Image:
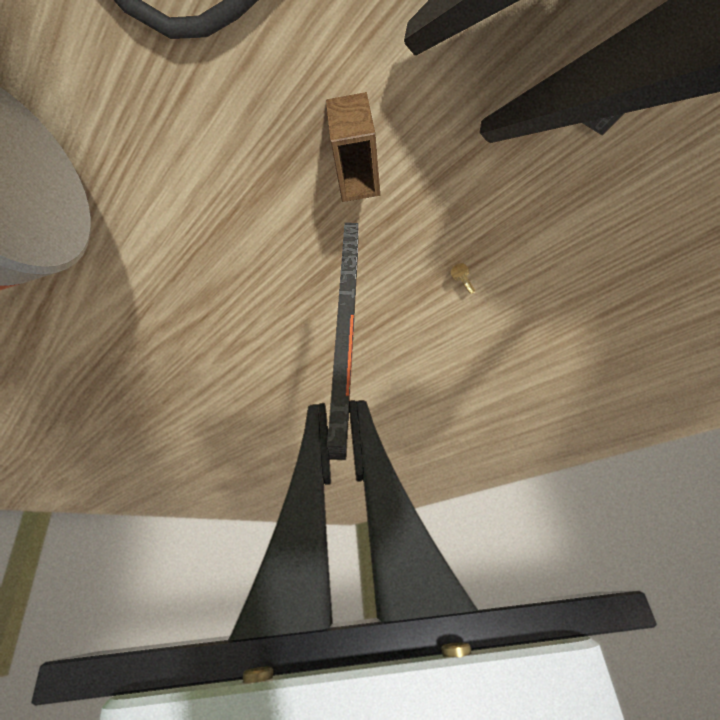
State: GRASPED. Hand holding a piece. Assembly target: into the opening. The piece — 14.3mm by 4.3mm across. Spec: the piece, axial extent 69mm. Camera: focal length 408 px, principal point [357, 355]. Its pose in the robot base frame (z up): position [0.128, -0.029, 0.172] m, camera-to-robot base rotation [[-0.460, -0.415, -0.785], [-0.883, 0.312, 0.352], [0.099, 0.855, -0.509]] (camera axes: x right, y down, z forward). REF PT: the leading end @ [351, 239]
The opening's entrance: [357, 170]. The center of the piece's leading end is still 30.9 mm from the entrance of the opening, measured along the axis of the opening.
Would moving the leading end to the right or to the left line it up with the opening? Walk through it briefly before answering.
Leading end at [351, 239], opening at [357, 170]
Gap along the axis ≈ 30.9 mm
Pushed straight in, it lands at [343, 178]
Its miss has a component of 14.7 px to the left
Scale that way ≈ 2.8 px/mm
Offset = 14.7 / 2.8 = 5.2 mm
Final answer: Right
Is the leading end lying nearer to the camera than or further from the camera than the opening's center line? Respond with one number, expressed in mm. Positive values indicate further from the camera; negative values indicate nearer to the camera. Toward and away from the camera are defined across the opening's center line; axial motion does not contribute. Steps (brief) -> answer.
Leading end at [351, 239], opening at [357, 170]
Gap along the axis ≈ 30.9 mm
Pushed straight in, it lands at [343, 178]
Its miss has a component of 5.1 px further from the camera
Scale that way ≈ 2.49 px/mm
Offset = 5.1 / 2.49 = 2.0 mm
Final answer: 2.0
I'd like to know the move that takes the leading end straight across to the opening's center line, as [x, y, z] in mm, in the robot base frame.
[0.0, -5.6, 0.0]
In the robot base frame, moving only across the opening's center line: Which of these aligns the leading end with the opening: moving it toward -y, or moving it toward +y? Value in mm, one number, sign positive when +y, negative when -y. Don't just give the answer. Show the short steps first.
Move to the right ≈ 5.3 mm, along [-0.36, -0.93, 0.00]
Move further from the camera ≈ -2.0 mm, along [-0.93, 0.36, 0.00]
y: 5.3 × -0.93 + -2.0 × 0.36 = -5.6 mm
Final answer: -5.6
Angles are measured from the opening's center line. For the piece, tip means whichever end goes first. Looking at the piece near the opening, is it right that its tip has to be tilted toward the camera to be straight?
No
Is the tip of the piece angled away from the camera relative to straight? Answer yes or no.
no
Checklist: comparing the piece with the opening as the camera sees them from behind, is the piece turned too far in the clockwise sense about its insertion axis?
Yes
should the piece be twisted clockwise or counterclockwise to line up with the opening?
counterclockwise
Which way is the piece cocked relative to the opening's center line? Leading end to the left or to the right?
Right
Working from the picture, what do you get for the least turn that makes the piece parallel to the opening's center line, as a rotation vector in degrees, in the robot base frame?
[9, -1, 0]
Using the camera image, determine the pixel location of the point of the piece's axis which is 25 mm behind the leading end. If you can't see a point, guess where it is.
[347, 303]
